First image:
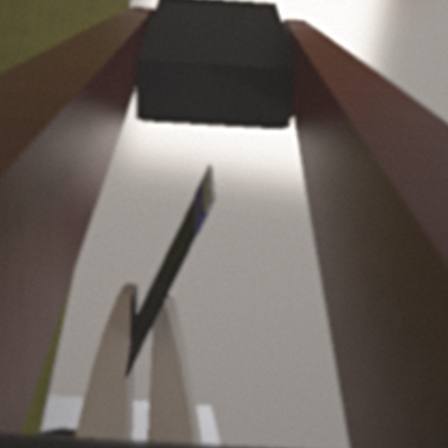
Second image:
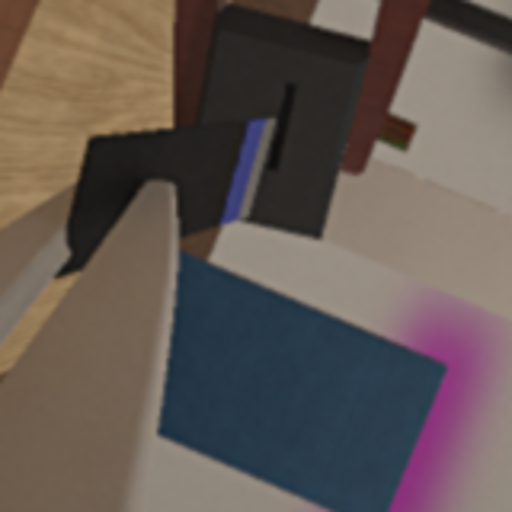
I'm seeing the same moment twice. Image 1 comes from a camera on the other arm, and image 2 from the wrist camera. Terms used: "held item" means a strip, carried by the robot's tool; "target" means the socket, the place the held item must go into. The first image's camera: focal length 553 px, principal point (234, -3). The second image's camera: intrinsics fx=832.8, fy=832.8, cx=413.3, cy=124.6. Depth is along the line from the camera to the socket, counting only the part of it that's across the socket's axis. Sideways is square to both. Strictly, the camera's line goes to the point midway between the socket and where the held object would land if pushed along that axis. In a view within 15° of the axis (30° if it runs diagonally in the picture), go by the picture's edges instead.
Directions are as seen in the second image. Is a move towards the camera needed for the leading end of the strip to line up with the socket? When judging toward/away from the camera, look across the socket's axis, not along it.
no
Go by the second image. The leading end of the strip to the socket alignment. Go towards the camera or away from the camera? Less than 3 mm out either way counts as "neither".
neither
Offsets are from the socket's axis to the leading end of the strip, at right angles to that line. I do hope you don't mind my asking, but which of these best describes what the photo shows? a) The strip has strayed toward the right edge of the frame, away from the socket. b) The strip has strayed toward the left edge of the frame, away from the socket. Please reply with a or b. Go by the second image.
b
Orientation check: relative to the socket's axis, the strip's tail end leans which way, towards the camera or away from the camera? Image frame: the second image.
towards
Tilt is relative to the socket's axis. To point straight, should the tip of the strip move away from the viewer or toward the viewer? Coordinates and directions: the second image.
toward
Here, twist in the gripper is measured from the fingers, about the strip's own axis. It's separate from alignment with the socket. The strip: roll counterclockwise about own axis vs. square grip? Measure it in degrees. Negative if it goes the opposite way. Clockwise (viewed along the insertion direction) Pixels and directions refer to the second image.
-18.0
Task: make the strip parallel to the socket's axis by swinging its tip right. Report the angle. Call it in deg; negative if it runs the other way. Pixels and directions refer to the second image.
-22.9
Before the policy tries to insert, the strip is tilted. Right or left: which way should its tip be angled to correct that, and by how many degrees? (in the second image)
Left, 22.9 degrees
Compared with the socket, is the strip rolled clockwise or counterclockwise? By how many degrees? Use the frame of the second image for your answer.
clockwise, 0.1°
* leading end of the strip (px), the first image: (211, 180)
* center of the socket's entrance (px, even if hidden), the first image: (222, 89)
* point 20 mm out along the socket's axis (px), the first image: (216, 157)
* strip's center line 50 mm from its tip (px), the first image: (132, 342)
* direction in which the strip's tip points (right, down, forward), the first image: [0.43, -0.90, -0.07]
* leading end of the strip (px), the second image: (259, 167)
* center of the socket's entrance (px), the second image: (281, 127)
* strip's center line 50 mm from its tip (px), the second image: (80, 206)
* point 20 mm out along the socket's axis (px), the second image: (266, 163)
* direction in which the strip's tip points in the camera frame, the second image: [0.30, -0.06, 0.95]
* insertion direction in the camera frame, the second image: [0.00, -0.35, 0.94]
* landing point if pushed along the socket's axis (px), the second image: (279, 120)
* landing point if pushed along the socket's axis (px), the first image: (219, 92)
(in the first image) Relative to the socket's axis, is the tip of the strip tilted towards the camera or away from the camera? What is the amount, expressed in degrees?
away, 12.9°
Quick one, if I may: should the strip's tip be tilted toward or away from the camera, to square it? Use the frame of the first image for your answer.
Toward
